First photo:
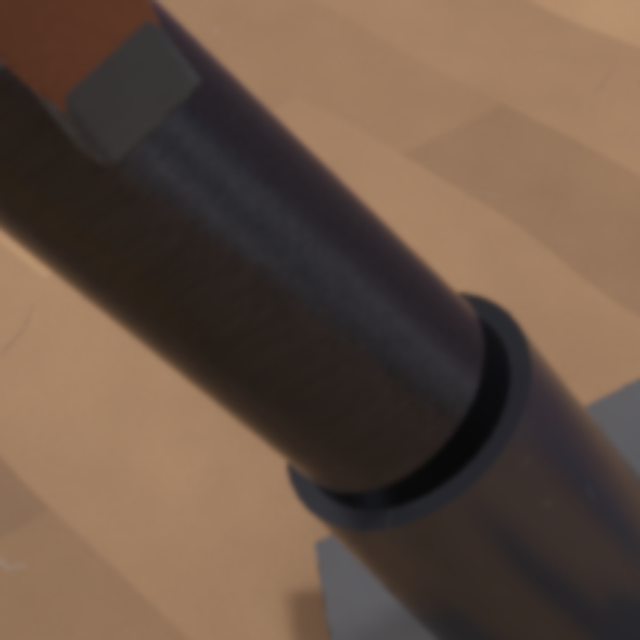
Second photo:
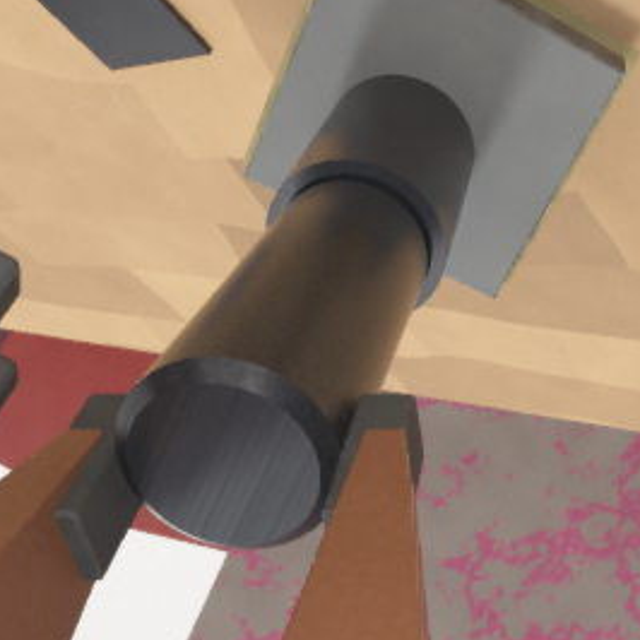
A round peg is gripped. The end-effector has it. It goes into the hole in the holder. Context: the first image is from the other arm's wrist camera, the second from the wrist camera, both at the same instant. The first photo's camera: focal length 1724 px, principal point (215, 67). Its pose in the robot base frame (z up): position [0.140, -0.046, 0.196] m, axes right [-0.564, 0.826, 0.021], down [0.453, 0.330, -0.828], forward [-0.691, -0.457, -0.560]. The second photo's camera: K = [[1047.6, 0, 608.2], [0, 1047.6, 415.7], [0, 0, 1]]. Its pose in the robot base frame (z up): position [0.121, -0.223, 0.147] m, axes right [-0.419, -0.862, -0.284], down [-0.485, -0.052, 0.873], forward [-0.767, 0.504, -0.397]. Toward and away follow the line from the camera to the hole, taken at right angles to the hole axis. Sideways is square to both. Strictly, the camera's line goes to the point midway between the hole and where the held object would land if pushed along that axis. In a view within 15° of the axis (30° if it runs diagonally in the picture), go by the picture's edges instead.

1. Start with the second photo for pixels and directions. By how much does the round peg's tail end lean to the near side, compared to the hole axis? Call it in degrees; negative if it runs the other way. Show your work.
If it were straight, the round peg would be seen about 28° from end-on
It's seen about 24° from end-on
Its tail end leans 28 - 24 = 4° to the near side, so its leading end points to the far side
=> 4
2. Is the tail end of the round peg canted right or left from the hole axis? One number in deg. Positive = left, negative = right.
2
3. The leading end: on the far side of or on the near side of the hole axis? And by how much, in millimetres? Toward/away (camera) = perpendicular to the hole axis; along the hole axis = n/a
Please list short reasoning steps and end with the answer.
The second photo: leading end at (353, 251), hole at (356, 245)
The first photo: leading end at (393, 394), hole at (404, 405)
Let g be the gap along the axis, d the offset away from the second photo's camera, and s the offset to the right in the second photo
s ≈ 0.0 mm
In the second photo it looks 1.0 mm out along the axis: 0.47 g + 0.88 d = 1.0
In the first photo it looks 1.6 mm out along the axis: 0.74 g - 0.23 d + 0.64 s = 1.6
Solving: g = 2.2 mm, d = 0.0 mm
=> 0.0 mm
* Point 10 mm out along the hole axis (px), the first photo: (354, 349)
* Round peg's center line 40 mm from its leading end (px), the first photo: (146, 175)
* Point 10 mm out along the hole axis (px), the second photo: (343, 273)
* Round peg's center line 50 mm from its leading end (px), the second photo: (266, 397)
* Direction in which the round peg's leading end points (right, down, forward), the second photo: [0.00, -0.49, 0.87]
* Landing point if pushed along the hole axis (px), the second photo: (356, 245)
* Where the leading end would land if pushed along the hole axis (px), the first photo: (403, 406)
